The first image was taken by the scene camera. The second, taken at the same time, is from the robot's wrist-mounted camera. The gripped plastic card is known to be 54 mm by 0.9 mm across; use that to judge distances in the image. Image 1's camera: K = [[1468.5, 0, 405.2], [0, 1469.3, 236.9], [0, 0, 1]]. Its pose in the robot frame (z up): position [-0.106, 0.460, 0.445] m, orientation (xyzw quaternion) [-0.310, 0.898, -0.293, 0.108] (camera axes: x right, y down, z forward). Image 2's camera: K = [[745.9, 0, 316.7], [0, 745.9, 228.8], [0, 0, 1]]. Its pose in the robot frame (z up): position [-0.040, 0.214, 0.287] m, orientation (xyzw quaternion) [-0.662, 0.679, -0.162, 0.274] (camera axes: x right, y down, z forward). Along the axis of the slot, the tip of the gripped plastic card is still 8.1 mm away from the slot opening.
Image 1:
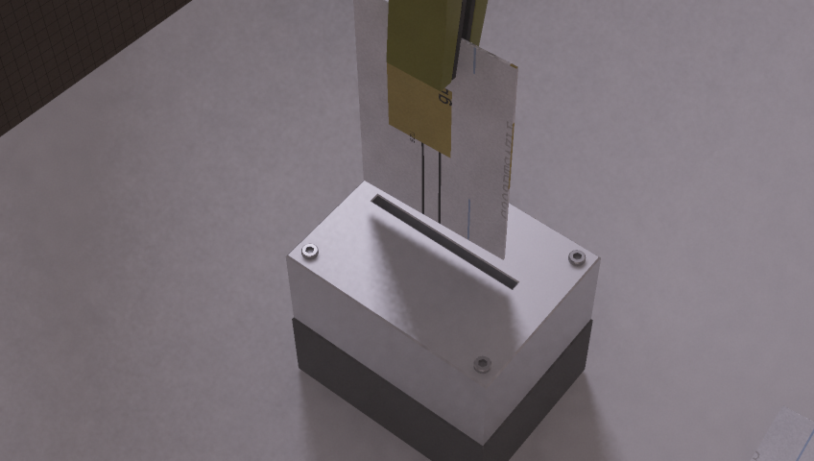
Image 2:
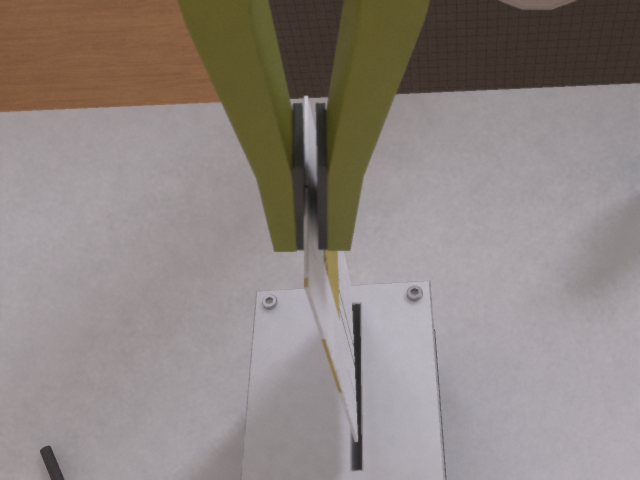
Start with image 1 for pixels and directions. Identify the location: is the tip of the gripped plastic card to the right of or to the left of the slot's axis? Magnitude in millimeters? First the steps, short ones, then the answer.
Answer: Lower end at (432, 218), slot at (443, 240)
Gap along the axis ≈ 8.1 mm
Pushed straight in, it lands at (432, 234)
Its miss has a component of 10.6 px left
Scale that way ≈ 3.14 px/mm
Offset = 10.6 / 3.14 = 3.4 mm
Answer: left, 3.4 mm
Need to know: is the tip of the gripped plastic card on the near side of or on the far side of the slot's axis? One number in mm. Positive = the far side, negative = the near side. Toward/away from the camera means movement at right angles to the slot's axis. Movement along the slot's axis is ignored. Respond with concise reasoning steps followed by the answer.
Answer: Image 1: lower end at (432, 218), slot at (443, 240)
Image 2: lower end at (352, 357), slot at (356, 380)
Let g be the gap along the axis, d the offset away from image 1's camera, and s the offset to the right in image 1
s ≈ -3.4 mm
In image 1 it looks 6.8 mm out along the axis: 0.59 g + 0.81 d = 6.8
In image 2 it looks 1.0 mm across the axis (right is positive): 0.92 d + 0.39 s = 1.0
Solving: g = 8.1 mm, d = 2.5 mm
Answer: 2.5
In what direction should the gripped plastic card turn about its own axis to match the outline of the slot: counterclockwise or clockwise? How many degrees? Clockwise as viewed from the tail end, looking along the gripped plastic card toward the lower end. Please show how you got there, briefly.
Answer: Across its lower end, its midline runs from (367, 181) to (500, 257)
Matched to the slot, that would run from (369, 179) to (498, 259)
So it's rolled about 2° counterclockwise
Answer: clockwise, 2 degrees
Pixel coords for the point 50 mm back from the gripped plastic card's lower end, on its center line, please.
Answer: (433, 113)
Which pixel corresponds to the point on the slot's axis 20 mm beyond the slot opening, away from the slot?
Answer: (443, 202)
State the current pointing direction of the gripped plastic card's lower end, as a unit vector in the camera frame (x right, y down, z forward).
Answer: [0.01, 0.59, 0.80]
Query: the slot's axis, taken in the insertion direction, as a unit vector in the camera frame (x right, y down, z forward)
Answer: [0.01, 0.59, 0.80]
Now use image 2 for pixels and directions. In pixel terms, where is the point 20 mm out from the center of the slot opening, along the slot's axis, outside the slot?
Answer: (348, 352)
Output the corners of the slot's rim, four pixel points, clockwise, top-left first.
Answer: (350, 303), (360, 303), (361, 469), (351, 469)
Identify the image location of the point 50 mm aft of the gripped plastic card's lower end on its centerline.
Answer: (329, 270)
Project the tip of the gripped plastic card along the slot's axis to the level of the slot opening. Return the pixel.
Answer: (355, 368)
